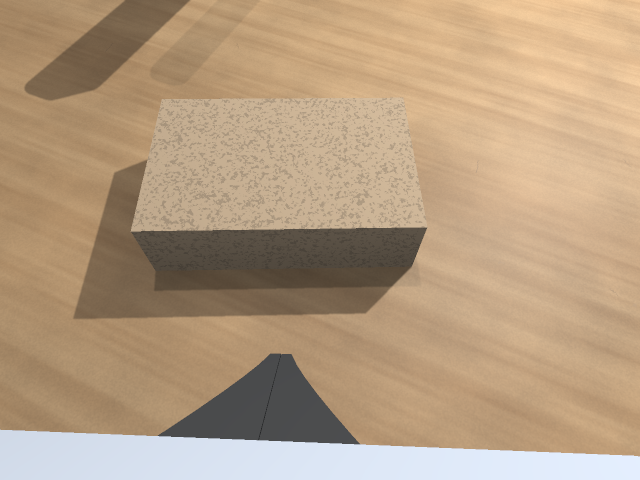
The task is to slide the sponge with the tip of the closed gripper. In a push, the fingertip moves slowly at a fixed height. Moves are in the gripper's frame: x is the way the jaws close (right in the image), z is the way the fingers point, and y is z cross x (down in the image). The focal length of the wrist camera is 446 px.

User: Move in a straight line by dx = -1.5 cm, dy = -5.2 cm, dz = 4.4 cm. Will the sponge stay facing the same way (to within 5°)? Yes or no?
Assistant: No

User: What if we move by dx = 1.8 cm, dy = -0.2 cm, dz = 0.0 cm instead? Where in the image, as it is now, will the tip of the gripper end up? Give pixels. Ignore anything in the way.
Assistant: (332, 367)

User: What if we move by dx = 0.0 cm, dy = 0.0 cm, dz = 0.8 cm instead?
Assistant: (283, 362)
